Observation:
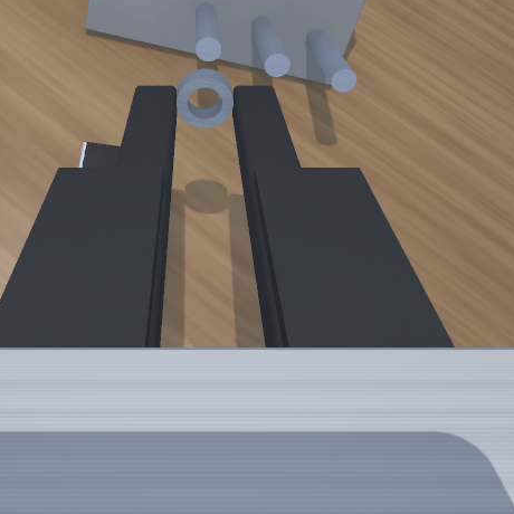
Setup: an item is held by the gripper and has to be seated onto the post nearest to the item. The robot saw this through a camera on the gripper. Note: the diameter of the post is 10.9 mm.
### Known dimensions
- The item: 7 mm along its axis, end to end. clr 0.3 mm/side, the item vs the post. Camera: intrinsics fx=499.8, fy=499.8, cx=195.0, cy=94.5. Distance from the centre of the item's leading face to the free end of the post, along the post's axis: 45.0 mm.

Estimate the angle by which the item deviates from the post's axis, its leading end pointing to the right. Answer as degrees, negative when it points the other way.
0
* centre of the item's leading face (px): (204, 93)
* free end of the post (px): (208, 49)
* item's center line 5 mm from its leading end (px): (204, 100)
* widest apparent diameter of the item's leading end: 55 px
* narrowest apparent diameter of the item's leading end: 49 px
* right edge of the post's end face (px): (221, 48)
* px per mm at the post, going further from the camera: 2.2
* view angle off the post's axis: 20 degrees
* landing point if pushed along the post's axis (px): (202, 48)
